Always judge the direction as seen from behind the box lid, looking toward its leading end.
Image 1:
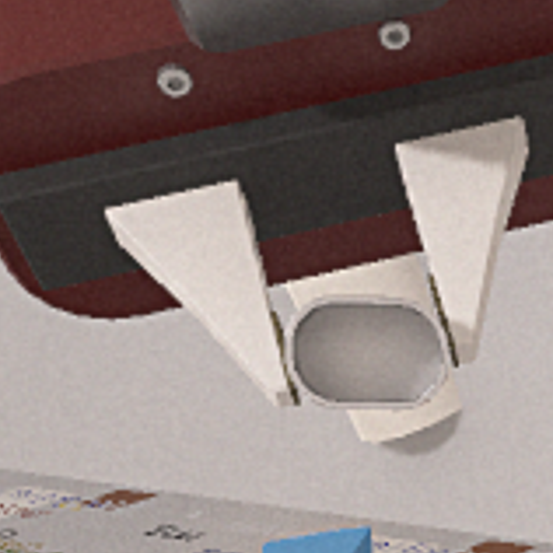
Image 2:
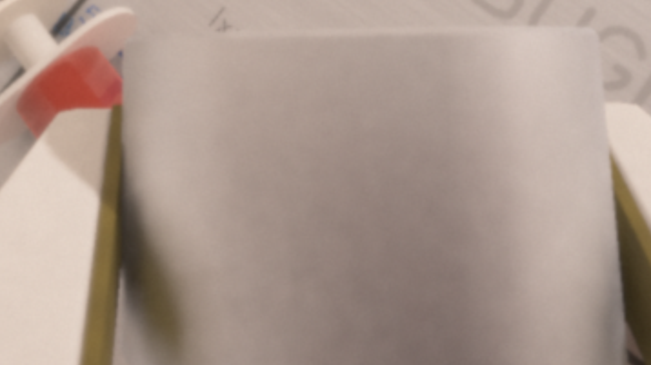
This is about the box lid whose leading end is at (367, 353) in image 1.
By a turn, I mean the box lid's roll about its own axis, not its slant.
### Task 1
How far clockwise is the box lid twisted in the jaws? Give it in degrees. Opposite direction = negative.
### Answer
-15
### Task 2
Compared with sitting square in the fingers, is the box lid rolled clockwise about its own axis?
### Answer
No
